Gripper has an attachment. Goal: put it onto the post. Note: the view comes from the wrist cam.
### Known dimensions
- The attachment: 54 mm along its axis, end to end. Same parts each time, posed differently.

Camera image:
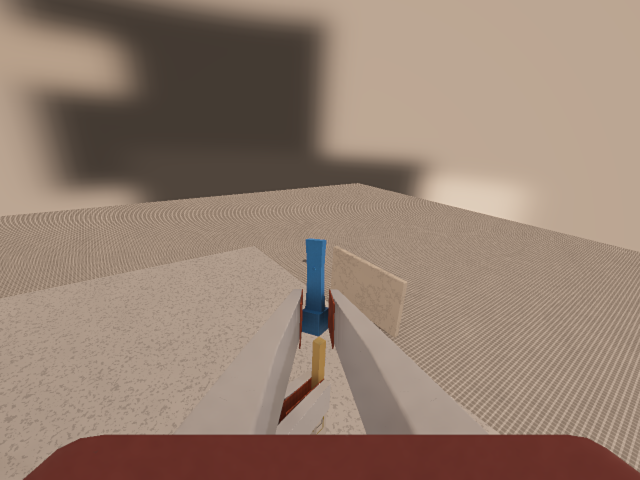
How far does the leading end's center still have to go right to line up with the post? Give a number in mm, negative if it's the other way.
2.9

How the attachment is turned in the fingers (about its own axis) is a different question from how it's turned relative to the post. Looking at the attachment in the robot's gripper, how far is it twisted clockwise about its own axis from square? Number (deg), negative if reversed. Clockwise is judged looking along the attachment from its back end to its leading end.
30

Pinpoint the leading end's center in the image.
(315, 330)

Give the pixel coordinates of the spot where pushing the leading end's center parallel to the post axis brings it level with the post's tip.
(314, 340)

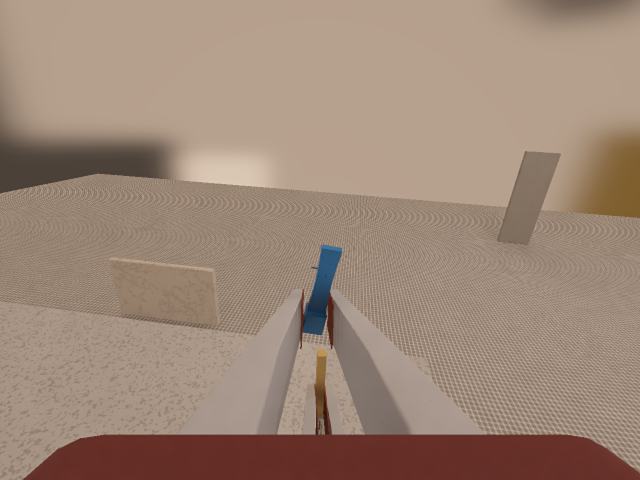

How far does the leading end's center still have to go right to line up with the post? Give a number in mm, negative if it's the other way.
6.7

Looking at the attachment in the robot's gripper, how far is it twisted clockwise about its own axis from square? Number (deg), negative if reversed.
0

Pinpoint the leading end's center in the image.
(311, 327)

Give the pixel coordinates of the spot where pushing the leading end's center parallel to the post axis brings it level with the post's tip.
(311, 352)

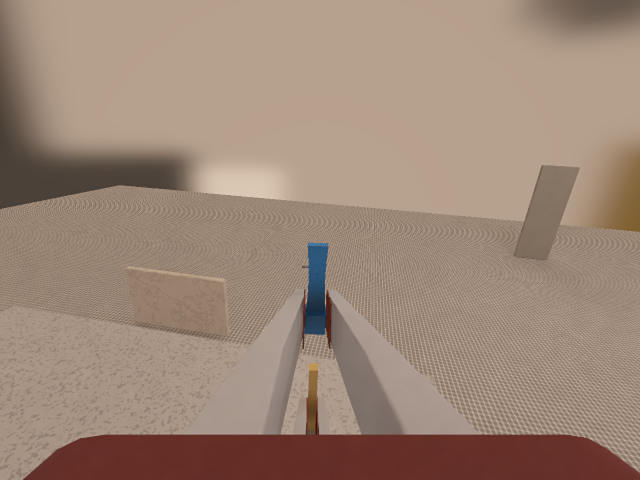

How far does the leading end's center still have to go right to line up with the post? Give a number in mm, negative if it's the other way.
0.0

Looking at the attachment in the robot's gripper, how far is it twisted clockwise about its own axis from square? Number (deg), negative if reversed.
0

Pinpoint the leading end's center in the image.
(314, 328)

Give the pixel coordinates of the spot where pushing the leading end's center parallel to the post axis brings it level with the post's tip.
(313, 366)

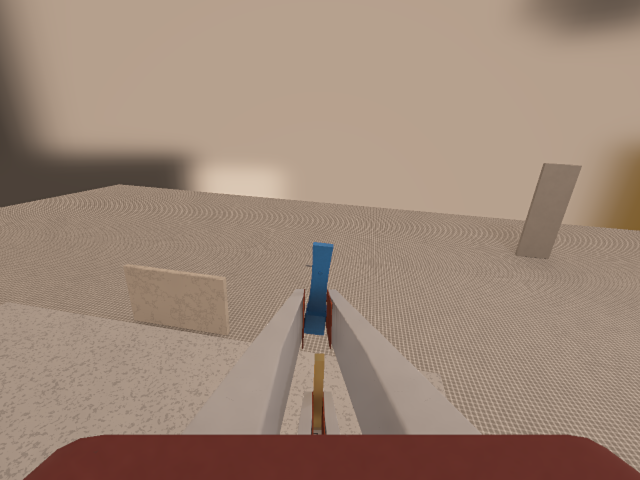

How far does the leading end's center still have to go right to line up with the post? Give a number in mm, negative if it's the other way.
3.7

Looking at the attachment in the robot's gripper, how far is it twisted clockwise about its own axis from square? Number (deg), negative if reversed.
5

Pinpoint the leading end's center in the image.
(314, 328)

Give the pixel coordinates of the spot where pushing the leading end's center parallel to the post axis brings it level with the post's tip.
(313, 344)
